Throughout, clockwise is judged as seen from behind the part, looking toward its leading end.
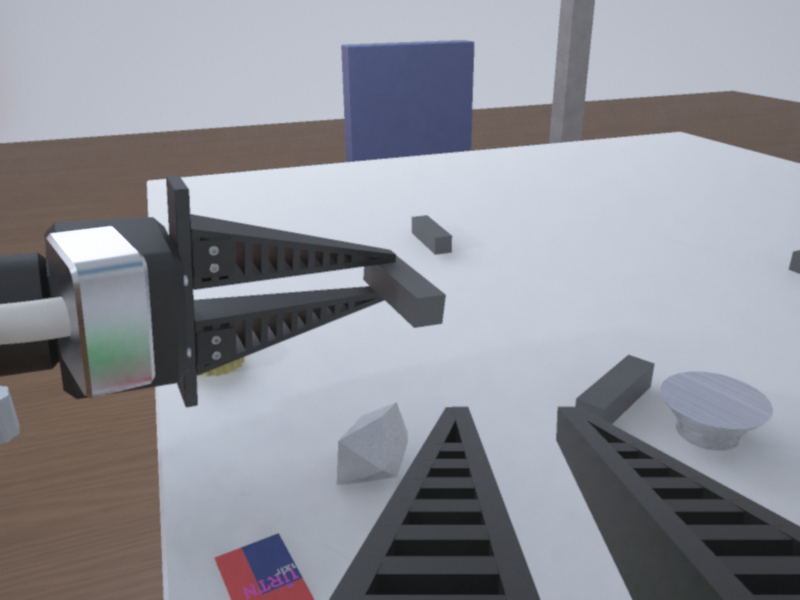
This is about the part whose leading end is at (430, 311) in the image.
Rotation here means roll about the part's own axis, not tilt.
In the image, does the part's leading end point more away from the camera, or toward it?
toward
